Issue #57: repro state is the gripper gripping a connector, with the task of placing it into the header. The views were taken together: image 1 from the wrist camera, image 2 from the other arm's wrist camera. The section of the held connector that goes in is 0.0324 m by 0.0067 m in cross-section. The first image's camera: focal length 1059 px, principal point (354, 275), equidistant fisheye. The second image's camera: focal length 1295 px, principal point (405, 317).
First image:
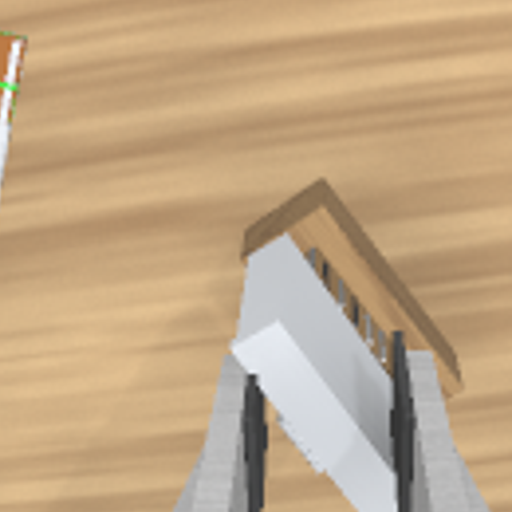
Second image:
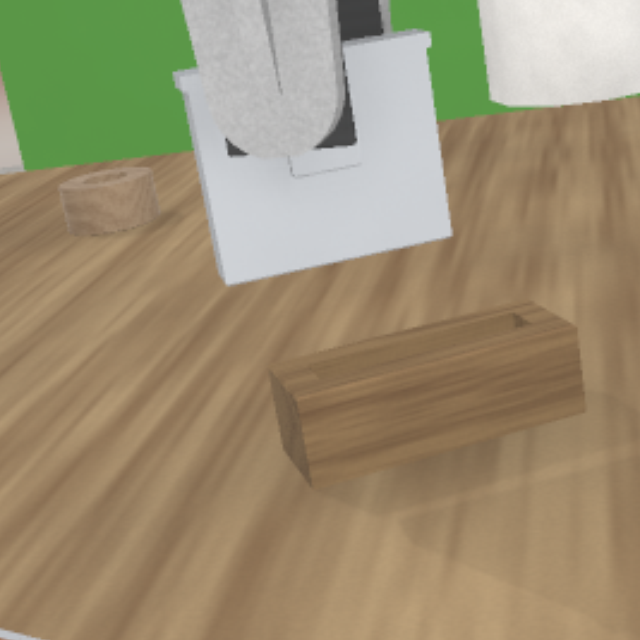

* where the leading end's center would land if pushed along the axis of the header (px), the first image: (327, 281)
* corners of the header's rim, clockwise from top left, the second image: (306, 365), (512, 312), (532, 323), (320, 379)
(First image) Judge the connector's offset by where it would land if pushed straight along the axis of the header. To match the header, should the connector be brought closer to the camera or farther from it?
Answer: Farther
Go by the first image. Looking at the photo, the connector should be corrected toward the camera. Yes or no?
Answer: No
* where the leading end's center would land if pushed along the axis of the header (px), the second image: (353, 358)
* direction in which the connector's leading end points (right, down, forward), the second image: [0.14, 0.94, 0.31]
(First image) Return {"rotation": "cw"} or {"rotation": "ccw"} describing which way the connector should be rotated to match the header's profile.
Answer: {"rotation": "ccw"}
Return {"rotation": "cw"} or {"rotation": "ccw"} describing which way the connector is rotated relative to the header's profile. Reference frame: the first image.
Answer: {"rotation": "cw"}
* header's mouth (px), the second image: (420, 344)
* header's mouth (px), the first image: (356, 328)
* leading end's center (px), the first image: (327, 326)
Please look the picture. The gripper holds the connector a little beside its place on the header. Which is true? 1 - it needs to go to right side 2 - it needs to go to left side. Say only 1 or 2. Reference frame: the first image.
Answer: 1
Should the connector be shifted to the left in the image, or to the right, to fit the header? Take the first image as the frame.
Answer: It should be shifted to the right.
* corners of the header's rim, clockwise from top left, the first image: (281, 268), (316, 245), (426, 385), (393, 405)
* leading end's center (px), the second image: (336, 256)
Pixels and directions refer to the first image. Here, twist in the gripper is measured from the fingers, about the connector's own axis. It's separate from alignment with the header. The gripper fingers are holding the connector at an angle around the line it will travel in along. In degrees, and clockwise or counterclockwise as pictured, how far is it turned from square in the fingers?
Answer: 32 degrees, counterclockwise
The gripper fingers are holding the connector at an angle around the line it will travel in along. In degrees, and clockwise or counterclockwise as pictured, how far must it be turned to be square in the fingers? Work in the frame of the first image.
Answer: 32 degrees, clockwise
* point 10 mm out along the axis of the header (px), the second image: (410, 279)
